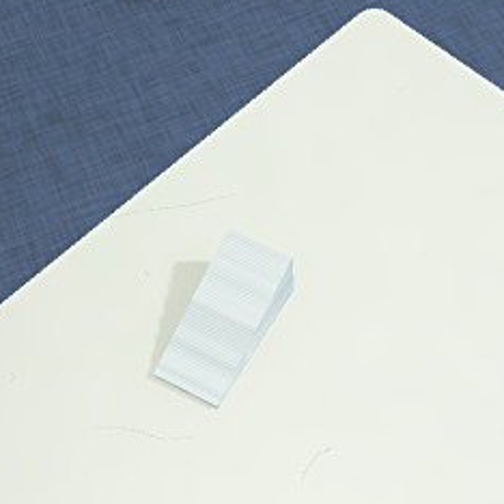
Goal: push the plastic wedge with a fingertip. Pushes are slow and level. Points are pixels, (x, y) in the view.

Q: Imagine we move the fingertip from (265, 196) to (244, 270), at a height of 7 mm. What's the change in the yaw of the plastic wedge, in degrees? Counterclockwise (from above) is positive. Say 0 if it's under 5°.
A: 0
